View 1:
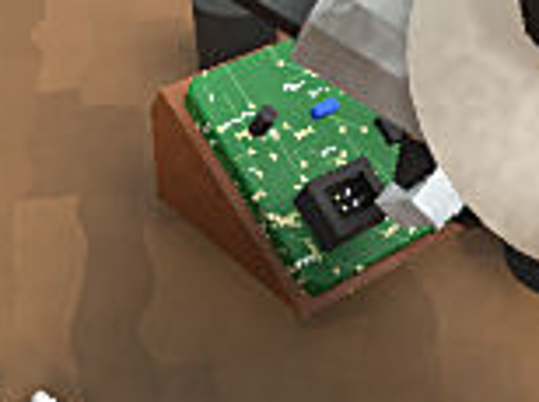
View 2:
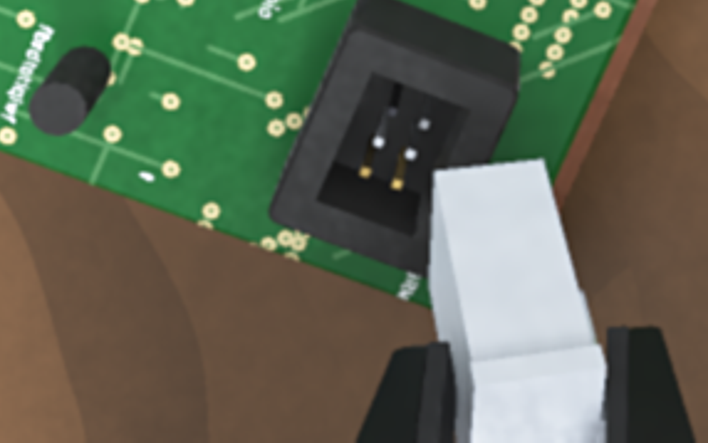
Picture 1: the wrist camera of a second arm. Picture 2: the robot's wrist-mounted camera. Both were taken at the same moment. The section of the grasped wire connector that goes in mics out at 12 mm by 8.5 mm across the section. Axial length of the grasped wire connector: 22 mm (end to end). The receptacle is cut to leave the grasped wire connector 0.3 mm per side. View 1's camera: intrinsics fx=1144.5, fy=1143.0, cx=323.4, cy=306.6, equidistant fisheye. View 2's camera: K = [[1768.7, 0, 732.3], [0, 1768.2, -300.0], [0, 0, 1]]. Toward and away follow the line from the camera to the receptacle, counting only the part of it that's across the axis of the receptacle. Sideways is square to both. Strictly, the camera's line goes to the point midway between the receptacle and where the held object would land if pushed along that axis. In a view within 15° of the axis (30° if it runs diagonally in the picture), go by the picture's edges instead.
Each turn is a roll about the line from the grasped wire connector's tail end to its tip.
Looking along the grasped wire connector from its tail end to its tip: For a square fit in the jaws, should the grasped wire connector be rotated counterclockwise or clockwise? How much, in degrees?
10° counterclockwise
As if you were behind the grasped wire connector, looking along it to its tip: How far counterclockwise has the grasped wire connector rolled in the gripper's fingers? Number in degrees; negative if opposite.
-10
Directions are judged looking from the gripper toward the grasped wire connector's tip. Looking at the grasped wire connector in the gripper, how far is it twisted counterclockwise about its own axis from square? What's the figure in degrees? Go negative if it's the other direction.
-10
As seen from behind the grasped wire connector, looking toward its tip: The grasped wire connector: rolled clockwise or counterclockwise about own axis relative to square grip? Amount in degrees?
10° clockwise
